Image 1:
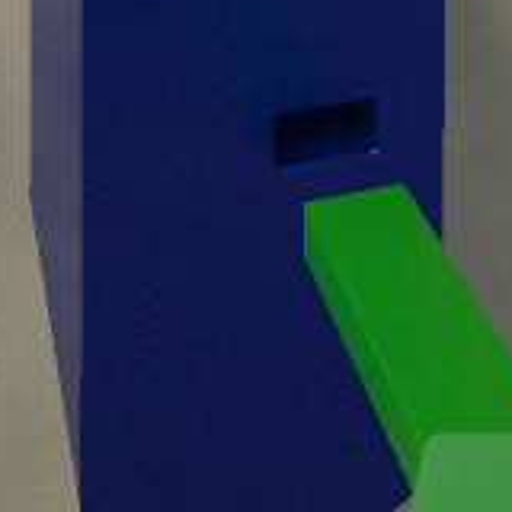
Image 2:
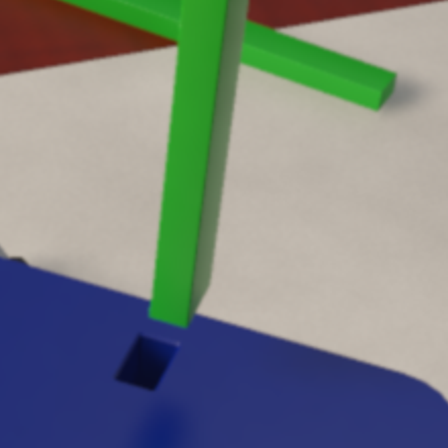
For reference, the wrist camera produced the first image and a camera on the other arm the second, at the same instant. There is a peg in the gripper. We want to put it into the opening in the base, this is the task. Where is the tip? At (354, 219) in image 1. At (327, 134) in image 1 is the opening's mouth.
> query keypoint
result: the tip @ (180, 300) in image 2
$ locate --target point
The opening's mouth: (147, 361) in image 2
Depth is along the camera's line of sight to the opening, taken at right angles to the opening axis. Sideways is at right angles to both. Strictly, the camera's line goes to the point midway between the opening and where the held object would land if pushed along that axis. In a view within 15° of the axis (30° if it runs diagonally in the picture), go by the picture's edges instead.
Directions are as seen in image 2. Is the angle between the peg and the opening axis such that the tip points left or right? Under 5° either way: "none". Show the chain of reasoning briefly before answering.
Tip at (180, 300)
30 mm back along its center line: (210, 49)
If it were straight, that would be at (210, 49)
The difference has a component of 0.0 px left
At about 10.49 px/mm, that's 0.0 / 10.49 = 0.0 mm
Its tail end leans asin(0.0 / 30) = 0° that way
Final answer: none
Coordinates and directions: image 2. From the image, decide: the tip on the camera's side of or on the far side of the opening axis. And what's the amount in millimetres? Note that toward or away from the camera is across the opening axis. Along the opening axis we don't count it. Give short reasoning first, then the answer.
Image 2: tip at (180, 300), opening at (147, 361)
Image 1: tip at (354, 219), opening at (327, 134)
Let g be the gap along the axis, d the offset away from image 2's camera, and s the offset to the right in image 2
s ≈ 2.8 mm
In image 2 it looks 6.8 mm out along the axis: 0.77 g + 0.64 d - 0.01 s = 6.8
In image 1 it looks -1.4 mm across the axis (right is positive): 0.97 d - 0.22 s = -1.4
Solving: g = 9.5 mm, d = -0.8 mm
Final answer: 0.8 mm to the camera's side
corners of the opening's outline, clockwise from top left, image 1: (277, 116), (376, 99), (376, 151), (277, 170)
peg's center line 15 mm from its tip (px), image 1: (406, 314)
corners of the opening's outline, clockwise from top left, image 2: (140, 333), (179, 344), (154, 390), (114, 378)
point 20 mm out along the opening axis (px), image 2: (163, 211)
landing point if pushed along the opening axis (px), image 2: (172, 368)
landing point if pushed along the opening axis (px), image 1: (327, 168)
